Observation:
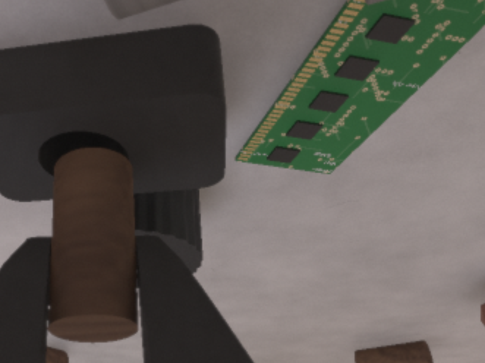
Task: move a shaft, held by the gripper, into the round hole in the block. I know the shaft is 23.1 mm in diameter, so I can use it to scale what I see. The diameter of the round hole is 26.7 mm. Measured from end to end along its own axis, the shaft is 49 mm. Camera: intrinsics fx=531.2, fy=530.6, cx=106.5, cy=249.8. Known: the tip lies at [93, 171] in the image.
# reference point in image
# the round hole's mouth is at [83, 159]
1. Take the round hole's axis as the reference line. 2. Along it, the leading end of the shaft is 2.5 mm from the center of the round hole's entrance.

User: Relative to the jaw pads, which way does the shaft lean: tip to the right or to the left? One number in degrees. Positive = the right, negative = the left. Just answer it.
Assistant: 1
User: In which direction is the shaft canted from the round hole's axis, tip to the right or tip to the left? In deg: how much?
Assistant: Left, 2°
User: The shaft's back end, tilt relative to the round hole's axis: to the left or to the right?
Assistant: Right
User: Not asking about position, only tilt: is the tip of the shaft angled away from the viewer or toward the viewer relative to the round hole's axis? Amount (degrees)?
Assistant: Away, 1°
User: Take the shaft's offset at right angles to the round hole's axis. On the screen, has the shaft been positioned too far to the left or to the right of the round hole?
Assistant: It has been positioned too far to the right.
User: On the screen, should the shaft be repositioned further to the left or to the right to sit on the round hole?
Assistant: It should be repositioned further to the left.
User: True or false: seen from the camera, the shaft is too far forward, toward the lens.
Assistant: False
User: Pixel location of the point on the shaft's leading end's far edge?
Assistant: [92, 192]
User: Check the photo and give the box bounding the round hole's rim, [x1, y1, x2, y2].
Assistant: [38, 131, 128, 184]
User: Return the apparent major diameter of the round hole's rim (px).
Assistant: 91 px
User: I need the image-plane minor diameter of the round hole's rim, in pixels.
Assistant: 53 px
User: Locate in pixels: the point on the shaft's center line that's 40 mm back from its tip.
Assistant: [93, 298]
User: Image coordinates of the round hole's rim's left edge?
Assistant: [37, 157]
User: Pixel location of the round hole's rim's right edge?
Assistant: [128, 162]
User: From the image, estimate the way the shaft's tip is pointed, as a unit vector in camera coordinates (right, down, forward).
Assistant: [-0.01, -0.89, 0.45]
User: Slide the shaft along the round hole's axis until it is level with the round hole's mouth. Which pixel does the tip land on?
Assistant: [93, 164]
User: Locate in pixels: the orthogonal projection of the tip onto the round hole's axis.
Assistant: [83, 166]
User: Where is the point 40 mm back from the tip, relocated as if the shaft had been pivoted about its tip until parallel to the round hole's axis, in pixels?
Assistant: [88, 299]
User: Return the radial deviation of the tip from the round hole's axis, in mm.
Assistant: 4 mm
